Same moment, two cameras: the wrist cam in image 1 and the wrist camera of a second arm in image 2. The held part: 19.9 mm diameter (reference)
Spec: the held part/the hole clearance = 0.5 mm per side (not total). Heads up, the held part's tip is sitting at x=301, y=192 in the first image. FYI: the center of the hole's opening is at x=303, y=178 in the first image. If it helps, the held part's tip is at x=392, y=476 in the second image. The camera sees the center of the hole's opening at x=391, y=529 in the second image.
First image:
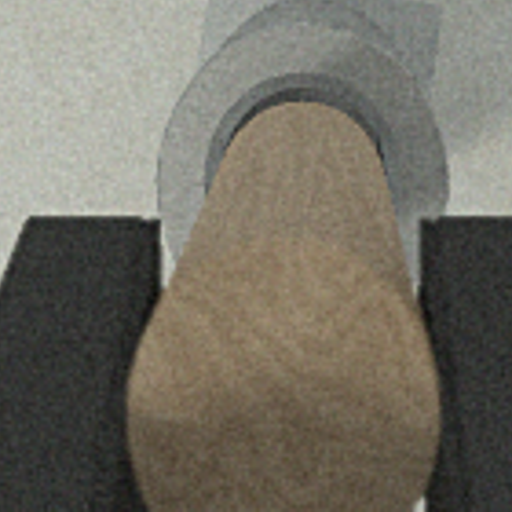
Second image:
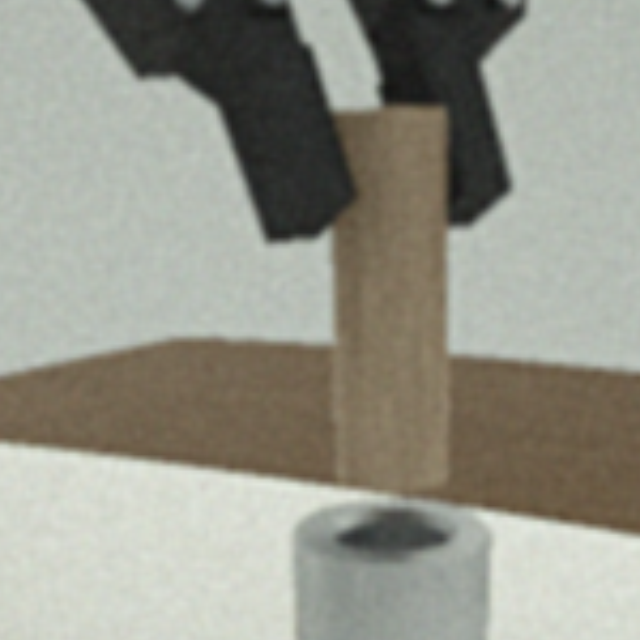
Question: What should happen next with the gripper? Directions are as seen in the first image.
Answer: It's lined up and straight, so slide it straight in.
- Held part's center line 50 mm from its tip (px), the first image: x=289, y=330
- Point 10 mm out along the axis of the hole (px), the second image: x=391, y=476
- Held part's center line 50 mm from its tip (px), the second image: x=388, y=200
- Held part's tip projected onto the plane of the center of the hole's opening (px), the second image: x=392, y=529
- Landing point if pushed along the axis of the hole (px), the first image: x=302, y=175
